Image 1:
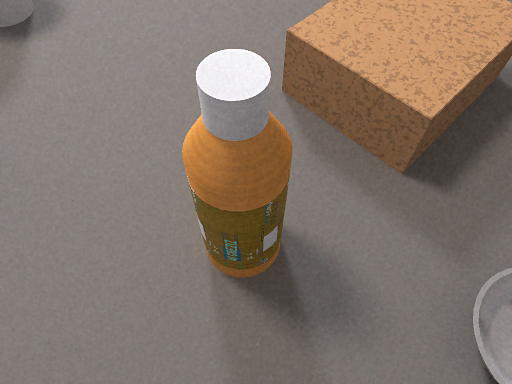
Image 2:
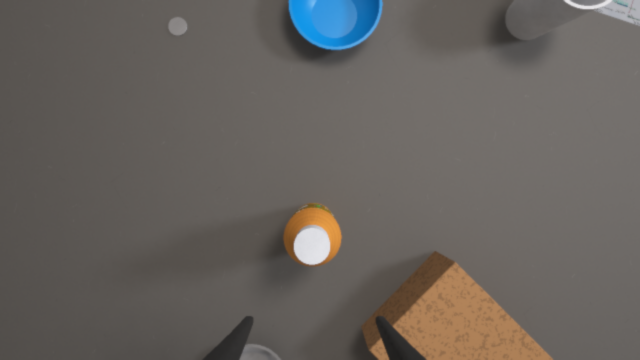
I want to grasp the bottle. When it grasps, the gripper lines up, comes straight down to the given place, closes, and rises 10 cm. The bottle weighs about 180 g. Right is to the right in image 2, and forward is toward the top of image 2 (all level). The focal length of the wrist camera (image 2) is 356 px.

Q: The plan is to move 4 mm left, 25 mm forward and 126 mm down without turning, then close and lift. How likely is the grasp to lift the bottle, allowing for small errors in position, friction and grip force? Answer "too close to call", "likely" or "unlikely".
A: too close to call

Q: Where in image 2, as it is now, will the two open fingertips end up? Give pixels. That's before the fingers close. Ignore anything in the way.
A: (275, 230) and (344, 230)

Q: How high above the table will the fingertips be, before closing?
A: 131 mm
